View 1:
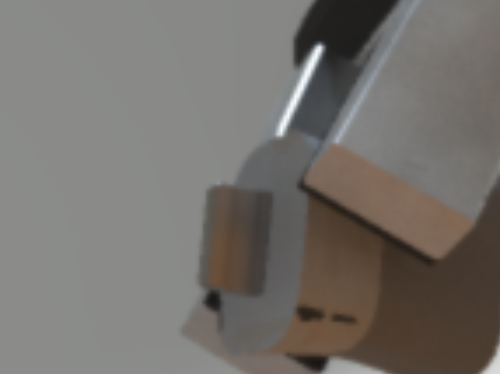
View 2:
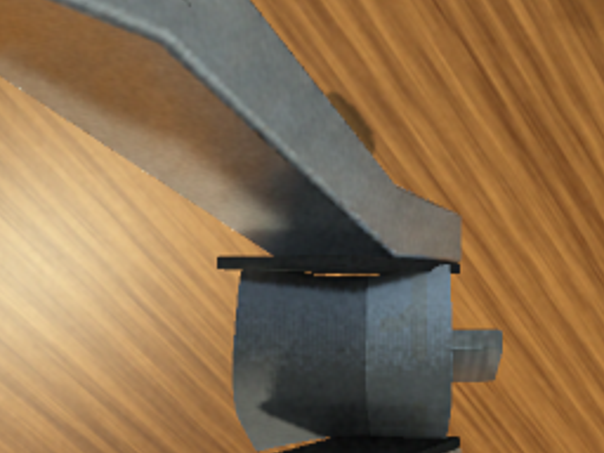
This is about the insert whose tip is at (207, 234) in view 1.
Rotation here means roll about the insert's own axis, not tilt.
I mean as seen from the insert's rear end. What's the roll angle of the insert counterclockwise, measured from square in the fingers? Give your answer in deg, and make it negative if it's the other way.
25
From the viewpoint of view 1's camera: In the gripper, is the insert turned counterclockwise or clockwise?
Clockwise
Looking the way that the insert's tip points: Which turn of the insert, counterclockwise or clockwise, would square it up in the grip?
Clockwise
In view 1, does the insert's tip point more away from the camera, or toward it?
Toward
